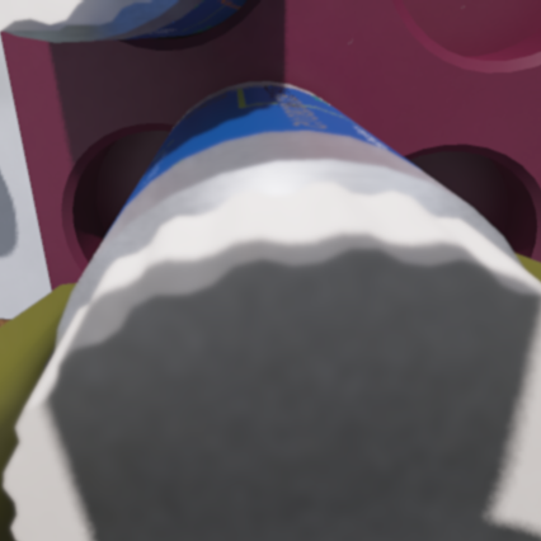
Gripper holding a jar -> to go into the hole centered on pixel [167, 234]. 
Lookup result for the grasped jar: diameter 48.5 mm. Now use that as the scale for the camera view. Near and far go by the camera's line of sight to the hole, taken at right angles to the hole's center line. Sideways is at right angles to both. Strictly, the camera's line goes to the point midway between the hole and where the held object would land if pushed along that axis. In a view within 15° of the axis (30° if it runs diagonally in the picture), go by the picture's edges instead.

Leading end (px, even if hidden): (260, 196)
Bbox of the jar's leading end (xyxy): [164, 91, 356, 280]
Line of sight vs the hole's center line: 26 deg
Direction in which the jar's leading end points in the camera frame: [-0.05, -0.51, 0.86]
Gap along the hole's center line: 4 mm
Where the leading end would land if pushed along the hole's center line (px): (261, 191)

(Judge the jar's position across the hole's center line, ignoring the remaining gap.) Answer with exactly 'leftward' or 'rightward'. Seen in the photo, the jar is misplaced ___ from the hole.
rightward

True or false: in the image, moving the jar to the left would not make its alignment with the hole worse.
True

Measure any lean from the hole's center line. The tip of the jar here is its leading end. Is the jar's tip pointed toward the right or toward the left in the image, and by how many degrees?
Toward the left, 5°

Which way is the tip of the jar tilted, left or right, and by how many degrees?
Left, 5 degrees

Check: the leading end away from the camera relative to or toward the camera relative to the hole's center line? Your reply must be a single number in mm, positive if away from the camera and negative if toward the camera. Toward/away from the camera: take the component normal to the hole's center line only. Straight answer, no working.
-20

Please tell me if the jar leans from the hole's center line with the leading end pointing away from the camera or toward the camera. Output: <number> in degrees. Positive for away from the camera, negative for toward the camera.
3

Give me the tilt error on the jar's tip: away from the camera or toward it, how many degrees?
Away from the camera, 3°
